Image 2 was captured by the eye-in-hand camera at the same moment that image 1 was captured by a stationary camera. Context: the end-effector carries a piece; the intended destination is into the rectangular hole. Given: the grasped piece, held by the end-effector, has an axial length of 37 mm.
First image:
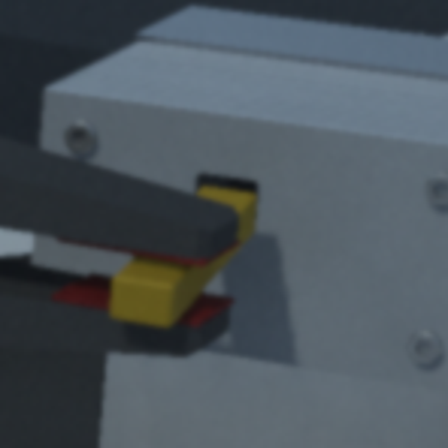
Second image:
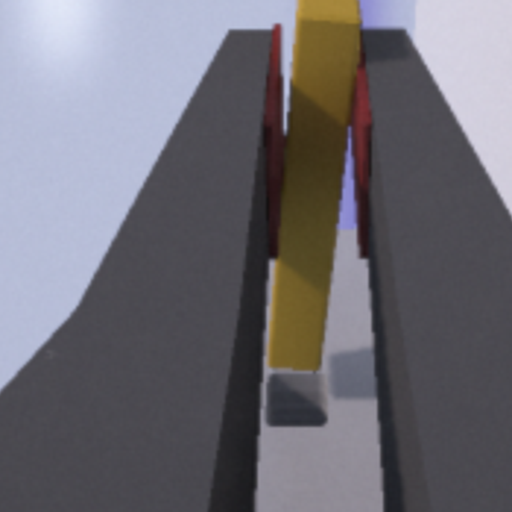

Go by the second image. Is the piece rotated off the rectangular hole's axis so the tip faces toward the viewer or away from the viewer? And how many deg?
0°
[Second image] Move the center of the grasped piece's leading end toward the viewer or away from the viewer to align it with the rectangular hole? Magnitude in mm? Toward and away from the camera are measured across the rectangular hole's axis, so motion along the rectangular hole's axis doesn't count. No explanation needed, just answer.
Toward, 2 mm
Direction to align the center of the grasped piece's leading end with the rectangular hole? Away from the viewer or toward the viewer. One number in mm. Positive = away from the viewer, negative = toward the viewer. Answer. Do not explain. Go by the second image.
-2
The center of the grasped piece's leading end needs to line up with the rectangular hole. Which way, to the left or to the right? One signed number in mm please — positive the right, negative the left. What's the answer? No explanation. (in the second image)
0
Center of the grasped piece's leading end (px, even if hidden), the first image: x=228, y=209
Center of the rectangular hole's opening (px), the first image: x=225, y=200
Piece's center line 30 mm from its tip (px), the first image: x=158, y=284
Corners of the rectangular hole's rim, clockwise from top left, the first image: x=196, y=171, x=260, y=181, x=255, y=229, x=191, y=219
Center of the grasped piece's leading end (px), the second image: x=294, y=349
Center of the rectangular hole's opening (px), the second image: x=296, y=398
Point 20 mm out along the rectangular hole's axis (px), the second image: x=292, y=238
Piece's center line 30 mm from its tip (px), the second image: x=321, y=75
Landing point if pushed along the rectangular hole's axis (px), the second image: x=295, y=387
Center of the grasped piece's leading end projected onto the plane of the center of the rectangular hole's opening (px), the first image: x=240, y=201
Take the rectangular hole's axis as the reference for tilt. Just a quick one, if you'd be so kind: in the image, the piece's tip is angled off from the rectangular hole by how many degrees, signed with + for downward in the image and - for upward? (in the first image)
-6°
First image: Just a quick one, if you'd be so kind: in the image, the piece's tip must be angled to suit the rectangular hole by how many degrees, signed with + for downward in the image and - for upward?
+6°
